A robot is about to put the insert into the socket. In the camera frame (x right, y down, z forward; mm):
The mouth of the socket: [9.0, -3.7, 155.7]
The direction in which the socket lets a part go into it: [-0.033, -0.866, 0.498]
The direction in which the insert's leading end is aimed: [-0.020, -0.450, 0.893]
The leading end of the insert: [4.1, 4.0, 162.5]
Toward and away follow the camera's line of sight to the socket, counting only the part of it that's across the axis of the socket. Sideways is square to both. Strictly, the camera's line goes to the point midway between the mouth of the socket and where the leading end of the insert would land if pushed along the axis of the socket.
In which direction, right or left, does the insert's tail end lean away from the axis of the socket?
Right
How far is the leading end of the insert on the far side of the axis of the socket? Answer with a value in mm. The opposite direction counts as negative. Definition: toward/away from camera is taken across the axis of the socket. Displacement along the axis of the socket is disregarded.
9.4
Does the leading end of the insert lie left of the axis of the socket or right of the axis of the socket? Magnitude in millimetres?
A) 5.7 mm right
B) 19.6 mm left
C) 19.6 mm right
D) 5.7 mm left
D
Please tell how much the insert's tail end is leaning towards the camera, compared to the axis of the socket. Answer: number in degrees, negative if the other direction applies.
33
